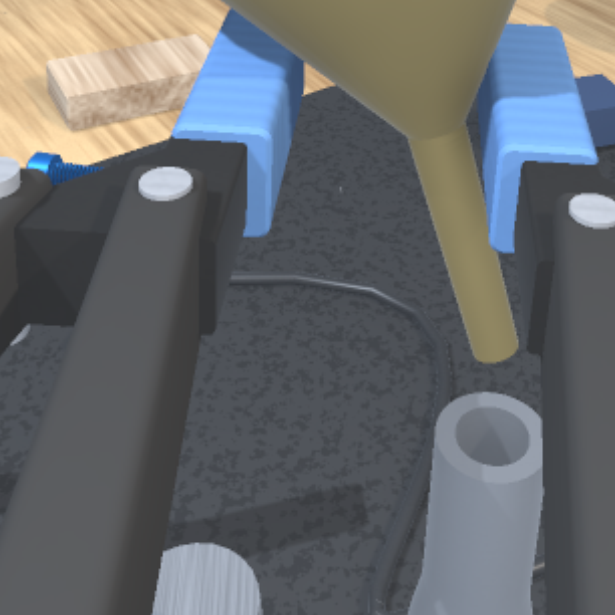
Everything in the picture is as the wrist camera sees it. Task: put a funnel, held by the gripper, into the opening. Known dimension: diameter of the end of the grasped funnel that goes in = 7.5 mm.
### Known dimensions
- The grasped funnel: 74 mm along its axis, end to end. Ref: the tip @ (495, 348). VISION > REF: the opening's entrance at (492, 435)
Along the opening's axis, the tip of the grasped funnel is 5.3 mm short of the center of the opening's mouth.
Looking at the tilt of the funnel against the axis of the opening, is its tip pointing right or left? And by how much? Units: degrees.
right, 20°

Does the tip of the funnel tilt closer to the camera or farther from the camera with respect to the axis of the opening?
closer

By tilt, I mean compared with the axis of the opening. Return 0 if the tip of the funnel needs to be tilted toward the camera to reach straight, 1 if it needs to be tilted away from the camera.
1

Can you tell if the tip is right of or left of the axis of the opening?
left

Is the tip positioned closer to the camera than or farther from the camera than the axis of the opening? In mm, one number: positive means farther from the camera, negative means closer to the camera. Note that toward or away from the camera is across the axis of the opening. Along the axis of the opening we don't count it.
9

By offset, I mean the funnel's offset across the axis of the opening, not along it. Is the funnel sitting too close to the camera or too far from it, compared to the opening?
Too far

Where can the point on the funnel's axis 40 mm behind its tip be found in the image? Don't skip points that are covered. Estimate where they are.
(416, 56)

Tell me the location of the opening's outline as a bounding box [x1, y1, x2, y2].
[455, 406, 529, 466]

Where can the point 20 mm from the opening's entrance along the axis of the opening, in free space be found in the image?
(507, 298)

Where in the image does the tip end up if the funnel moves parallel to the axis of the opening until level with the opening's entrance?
(492, 381)

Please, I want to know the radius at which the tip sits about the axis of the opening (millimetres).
9 mm
